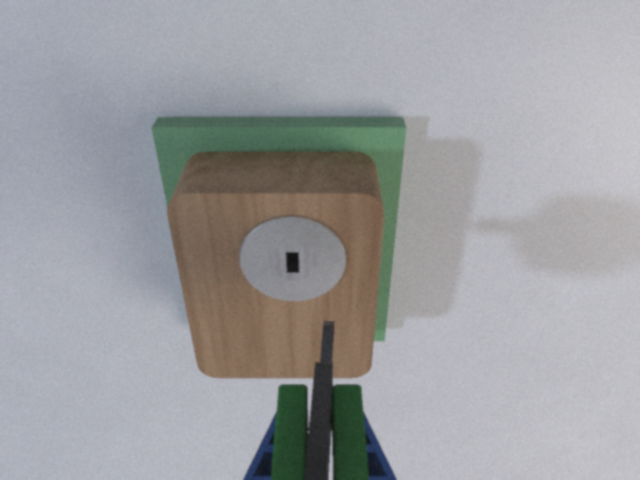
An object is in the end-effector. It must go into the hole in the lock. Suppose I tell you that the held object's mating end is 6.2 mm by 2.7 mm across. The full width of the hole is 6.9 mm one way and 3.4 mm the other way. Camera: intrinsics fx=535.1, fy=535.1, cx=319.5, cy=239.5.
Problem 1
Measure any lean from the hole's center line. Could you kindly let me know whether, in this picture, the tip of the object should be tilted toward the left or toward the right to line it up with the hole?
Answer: The tip should be tilted toward the left.
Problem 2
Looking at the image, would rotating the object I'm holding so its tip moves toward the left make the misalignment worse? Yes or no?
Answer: No
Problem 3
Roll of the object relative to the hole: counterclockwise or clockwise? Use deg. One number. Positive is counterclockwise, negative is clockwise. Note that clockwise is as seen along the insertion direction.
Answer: 0.0
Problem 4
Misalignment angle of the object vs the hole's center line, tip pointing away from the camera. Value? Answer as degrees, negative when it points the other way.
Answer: -7.0
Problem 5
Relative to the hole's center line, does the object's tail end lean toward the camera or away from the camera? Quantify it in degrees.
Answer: 7.0° away
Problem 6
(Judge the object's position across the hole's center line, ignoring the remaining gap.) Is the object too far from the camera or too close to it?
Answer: Too far from the camera, by 7.9 mm.
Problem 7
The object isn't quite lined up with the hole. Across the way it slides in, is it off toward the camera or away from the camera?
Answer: away
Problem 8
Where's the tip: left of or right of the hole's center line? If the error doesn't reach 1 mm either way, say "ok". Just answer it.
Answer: Right
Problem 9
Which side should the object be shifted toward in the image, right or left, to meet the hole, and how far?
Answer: Left, 9.5 mm
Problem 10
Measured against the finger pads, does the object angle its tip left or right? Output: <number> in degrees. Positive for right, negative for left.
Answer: 4.0
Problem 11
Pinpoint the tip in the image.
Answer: (329, 323)
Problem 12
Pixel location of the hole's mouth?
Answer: (292, 262)
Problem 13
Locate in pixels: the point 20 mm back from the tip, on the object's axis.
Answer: (324, 395)
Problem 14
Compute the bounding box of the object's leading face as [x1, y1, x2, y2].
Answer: [323, 320, 334, 325]
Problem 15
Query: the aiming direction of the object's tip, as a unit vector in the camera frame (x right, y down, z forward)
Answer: [0.07, -0.68, 0.73]
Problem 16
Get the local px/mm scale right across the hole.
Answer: 3.9
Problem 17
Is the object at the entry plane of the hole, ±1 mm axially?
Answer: No
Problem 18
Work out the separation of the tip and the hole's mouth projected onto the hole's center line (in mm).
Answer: 13.7
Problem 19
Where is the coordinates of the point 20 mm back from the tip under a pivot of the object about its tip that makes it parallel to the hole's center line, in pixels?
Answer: (330, 389)
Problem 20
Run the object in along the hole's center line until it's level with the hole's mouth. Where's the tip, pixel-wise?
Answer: (328, 286)
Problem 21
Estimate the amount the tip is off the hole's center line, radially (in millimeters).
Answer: 12.4
